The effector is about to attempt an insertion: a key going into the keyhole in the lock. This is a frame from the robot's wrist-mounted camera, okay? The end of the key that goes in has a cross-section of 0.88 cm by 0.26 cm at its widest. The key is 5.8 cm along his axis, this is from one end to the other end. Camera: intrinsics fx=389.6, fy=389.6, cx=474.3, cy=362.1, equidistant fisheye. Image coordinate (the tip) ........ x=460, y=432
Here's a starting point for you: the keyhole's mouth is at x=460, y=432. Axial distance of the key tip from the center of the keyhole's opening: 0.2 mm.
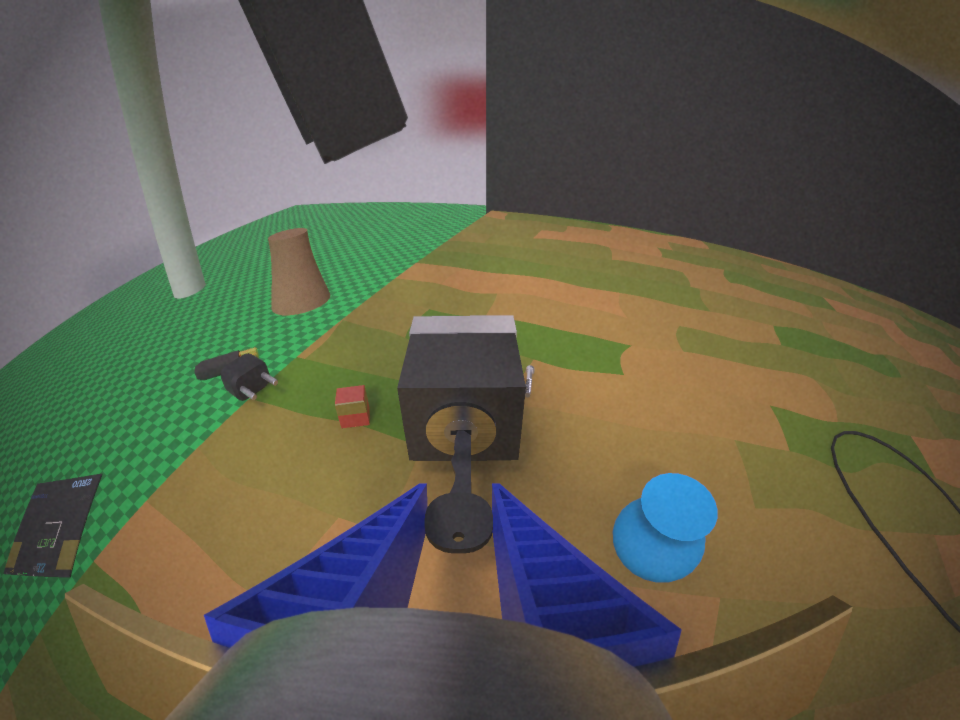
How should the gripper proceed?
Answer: It's lined up and straight, so slide it straight in.
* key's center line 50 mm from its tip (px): x=458, y=531
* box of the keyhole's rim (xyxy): [450, 430, 471, 434]
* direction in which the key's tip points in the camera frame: [-0.01, -0.56, 0.83]
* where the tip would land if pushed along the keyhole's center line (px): x=460, y=432
